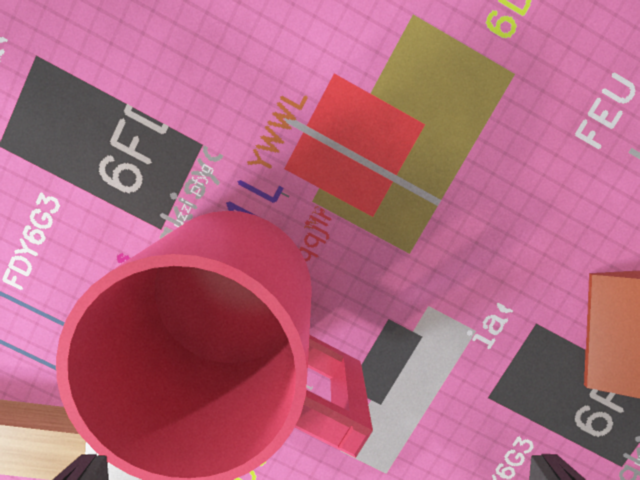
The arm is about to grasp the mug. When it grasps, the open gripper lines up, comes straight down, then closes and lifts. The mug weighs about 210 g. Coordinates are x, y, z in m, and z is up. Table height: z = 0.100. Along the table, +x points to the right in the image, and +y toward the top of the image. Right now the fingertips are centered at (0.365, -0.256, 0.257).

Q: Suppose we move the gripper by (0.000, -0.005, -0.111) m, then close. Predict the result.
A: It's held firmly, and lifts cleanly.

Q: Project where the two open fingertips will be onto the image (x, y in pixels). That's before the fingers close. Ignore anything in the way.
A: (223, 303) and (415, 303)

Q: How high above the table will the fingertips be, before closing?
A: 0.047 m
